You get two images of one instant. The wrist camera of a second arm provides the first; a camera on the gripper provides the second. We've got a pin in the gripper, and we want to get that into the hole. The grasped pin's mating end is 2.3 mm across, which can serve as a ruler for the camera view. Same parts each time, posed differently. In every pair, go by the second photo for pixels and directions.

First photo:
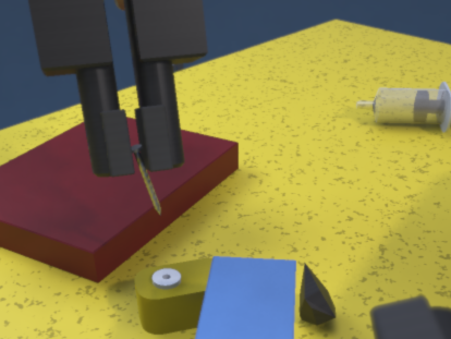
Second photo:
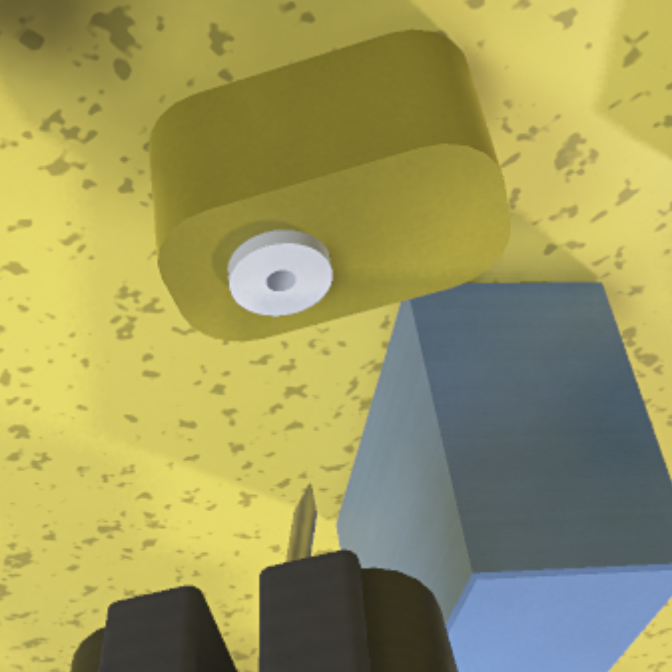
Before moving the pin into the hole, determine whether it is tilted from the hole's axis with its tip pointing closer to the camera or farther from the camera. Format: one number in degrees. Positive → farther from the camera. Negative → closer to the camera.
4
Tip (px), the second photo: [310, 484]
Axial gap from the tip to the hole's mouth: 28.6 mm

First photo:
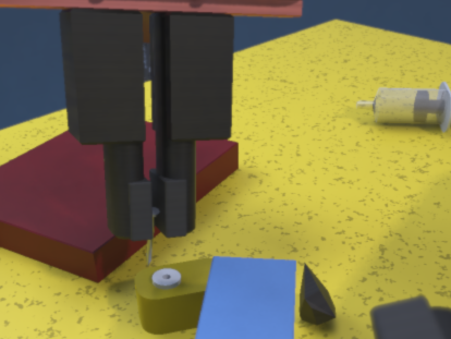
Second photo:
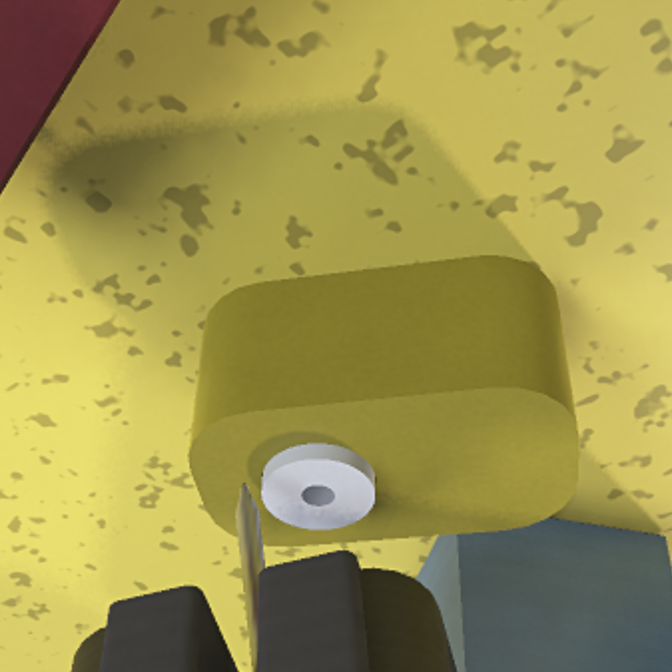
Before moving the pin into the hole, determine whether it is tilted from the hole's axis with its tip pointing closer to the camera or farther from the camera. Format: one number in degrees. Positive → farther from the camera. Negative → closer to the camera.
-6
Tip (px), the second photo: [243, 483]
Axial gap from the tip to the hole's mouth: 2.5 mm

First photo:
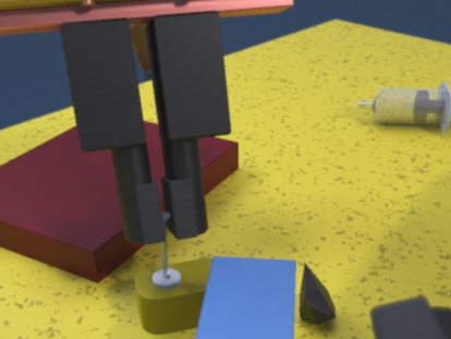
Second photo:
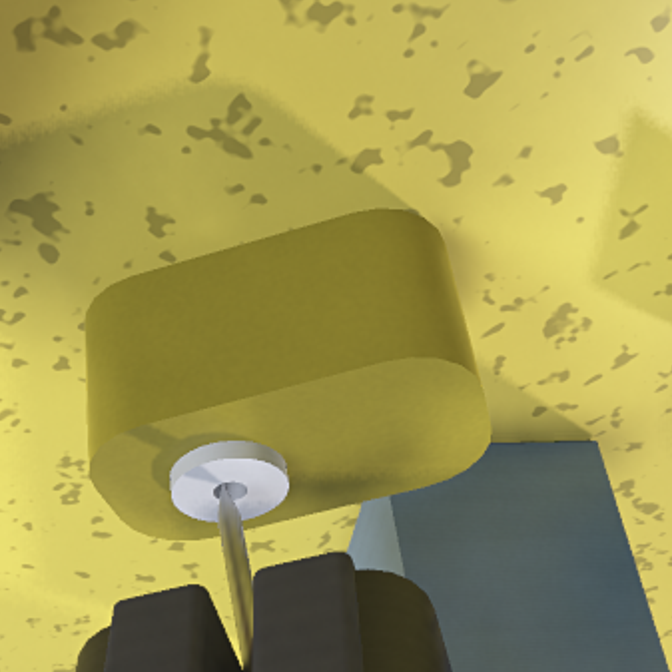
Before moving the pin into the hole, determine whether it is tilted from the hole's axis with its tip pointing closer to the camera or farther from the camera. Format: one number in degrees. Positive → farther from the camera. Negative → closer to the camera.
-1
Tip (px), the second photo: [223, 485]
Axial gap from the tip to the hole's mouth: 0.2 mm

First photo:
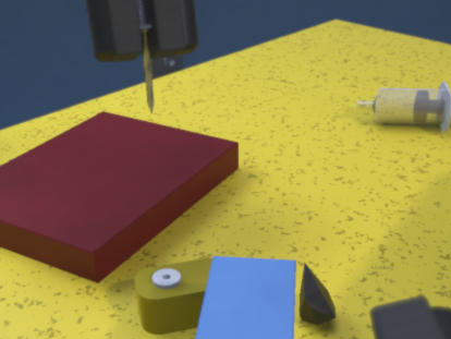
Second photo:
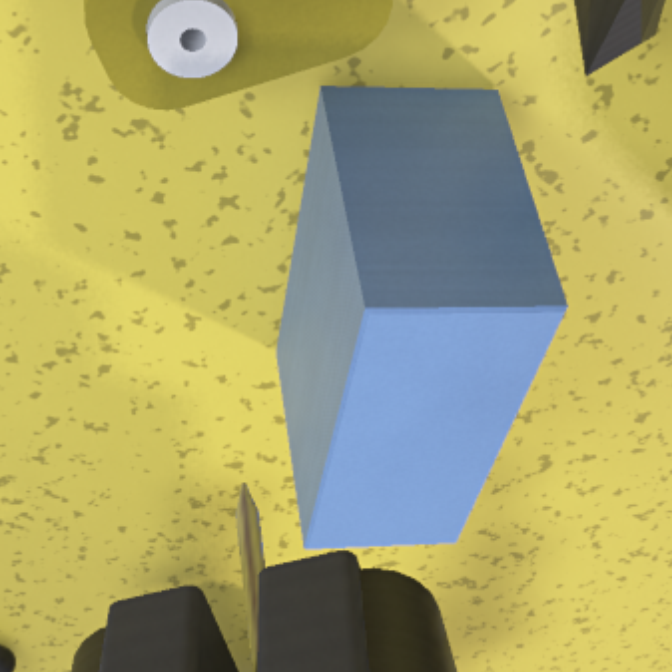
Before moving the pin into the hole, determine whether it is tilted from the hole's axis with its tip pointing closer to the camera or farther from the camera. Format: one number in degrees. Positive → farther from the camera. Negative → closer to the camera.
0
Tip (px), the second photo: [243, 483]
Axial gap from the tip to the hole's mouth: 69.6 mm

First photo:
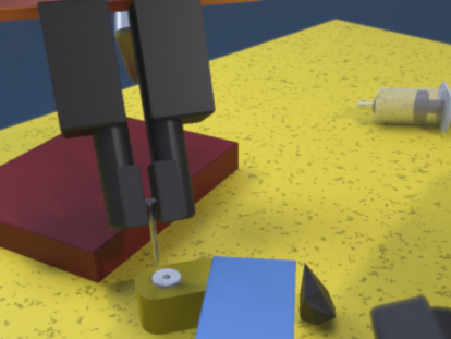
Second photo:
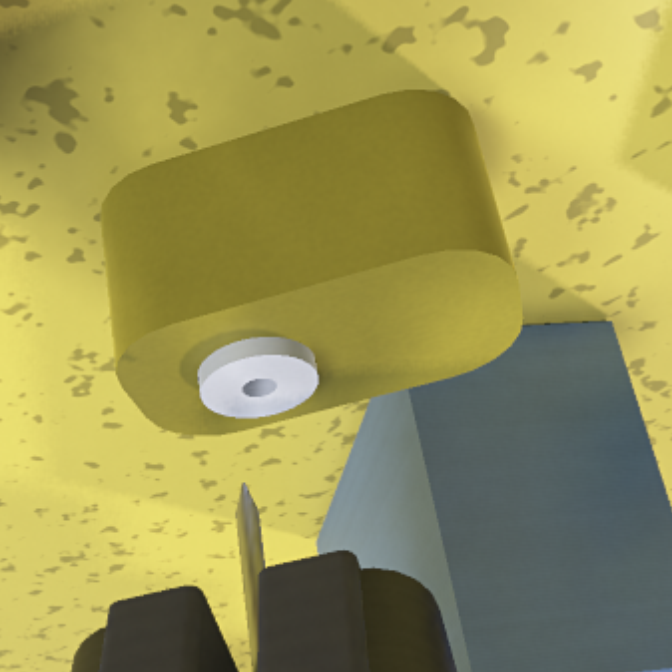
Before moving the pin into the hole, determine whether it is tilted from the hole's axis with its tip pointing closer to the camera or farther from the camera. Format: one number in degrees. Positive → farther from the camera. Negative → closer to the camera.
7
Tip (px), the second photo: [243, 483]
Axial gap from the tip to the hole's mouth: 8.1 mm
